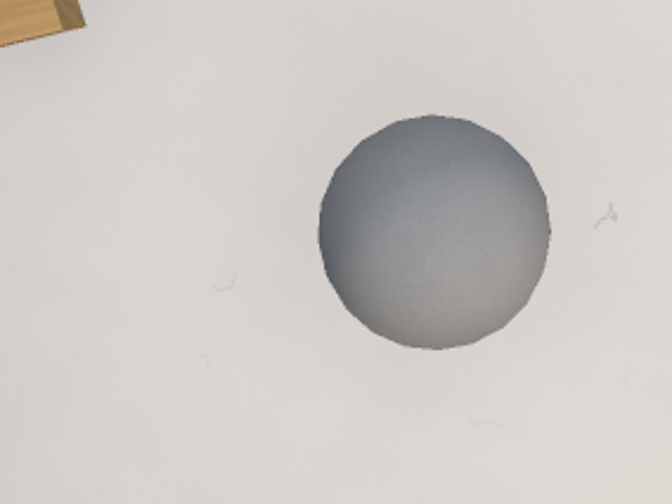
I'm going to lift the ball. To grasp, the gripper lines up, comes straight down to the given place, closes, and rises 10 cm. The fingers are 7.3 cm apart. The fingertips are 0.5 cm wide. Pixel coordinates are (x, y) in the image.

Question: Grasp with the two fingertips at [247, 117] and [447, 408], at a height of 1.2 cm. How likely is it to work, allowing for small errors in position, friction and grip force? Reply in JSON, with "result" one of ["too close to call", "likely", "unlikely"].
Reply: {"result": "too close to call"}
